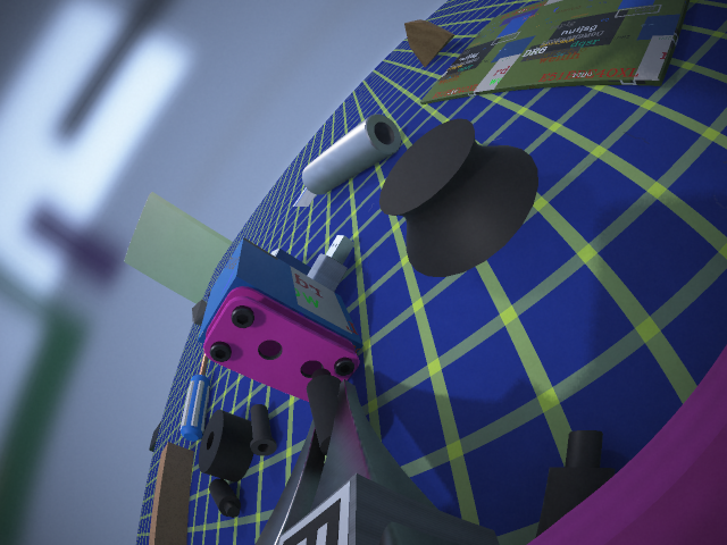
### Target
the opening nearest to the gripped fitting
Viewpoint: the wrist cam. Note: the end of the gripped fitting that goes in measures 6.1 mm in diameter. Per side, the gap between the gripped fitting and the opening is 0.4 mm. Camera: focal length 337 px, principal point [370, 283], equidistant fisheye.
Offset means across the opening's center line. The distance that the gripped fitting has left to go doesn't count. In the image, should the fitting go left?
Yes
